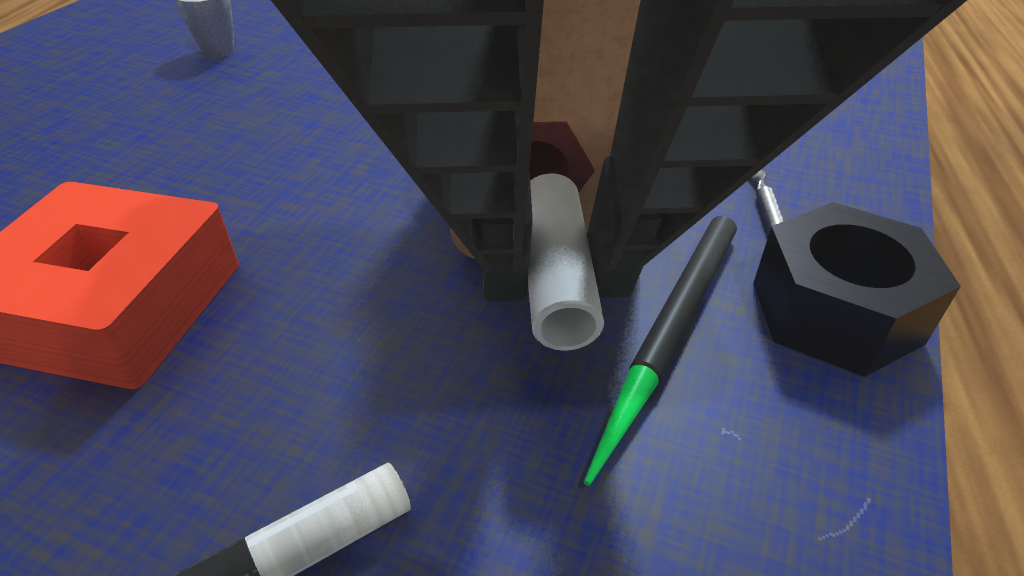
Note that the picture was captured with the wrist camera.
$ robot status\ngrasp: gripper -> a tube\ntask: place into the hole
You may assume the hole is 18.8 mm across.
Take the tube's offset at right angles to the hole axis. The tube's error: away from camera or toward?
Away from the camera.
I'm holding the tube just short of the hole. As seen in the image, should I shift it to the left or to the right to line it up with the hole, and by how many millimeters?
To the left, 3.2 mm
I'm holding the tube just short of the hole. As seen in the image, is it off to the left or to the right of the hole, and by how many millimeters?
To the right, 3.2 mm
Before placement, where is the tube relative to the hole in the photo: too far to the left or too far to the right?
It's too far to the right.
